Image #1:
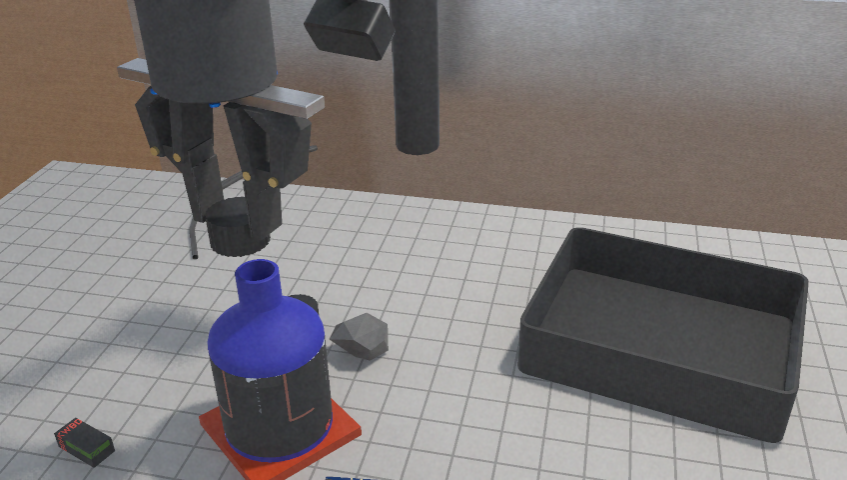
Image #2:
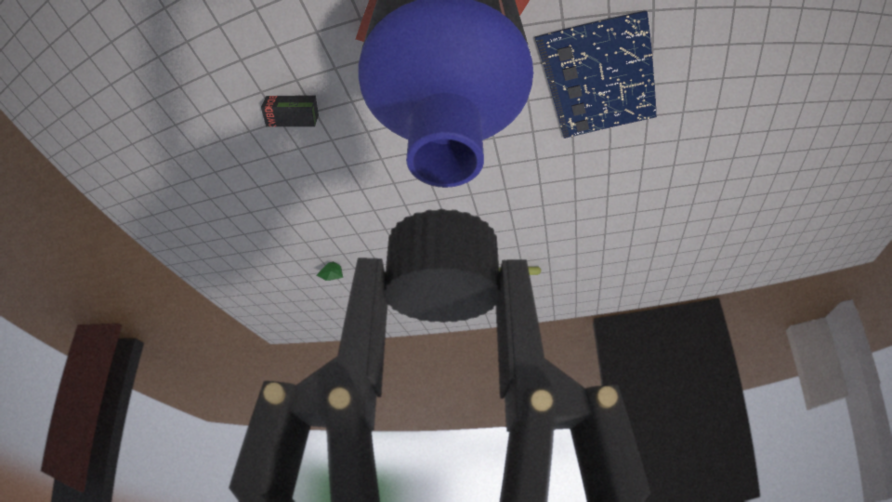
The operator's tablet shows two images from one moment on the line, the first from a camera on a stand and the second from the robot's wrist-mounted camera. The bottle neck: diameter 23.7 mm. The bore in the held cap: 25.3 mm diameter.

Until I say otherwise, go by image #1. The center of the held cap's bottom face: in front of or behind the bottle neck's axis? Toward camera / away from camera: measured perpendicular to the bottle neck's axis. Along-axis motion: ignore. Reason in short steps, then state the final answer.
Image #1: leading end at [240, 240], bottle neck at [256, 270]
Image #2: leading end at [442, 243], bottle neck at [445, 162]
Let g be the gap along the axis, d the offset away from image #1's camera, and s the offset to the right in image #1
s ≈ -6.0 mm
In image #1 it looks 16.6 mm out along the axis: 0.83 g + 0.55 d = 16.6
In image #2 it looks 22.7 mm out along the axis: 0.71 g - 0.52 d - 0.48 s = 22.7
Solving: g = 23.8 mm, d = -5.7 mm
Answer: In front
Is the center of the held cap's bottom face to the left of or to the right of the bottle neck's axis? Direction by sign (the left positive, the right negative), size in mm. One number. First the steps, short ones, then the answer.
Leading end at [240, 240], bottle neck at [256, 270]
Gap along the axis ≈ 23.7 mm
Pushed straight on, it lands at [246, 278]
Its miss has a component of 11.3 px to the left
Scale that way ≈ 1.89 px/mm
Offset = 11.3 / 1.89 = 6.0 mm
Answer: +6.0
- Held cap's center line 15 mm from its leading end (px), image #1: [236, 215]
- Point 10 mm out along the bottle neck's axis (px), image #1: [254, 255]
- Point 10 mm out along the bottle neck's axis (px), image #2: [445, 187]
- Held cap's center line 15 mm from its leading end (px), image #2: [442, 289]
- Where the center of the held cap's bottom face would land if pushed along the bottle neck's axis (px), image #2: [443, 181]
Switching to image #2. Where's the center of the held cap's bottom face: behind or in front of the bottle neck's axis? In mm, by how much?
Behind, 8.3 mm
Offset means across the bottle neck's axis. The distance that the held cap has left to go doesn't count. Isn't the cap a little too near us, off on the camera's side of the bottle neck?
No
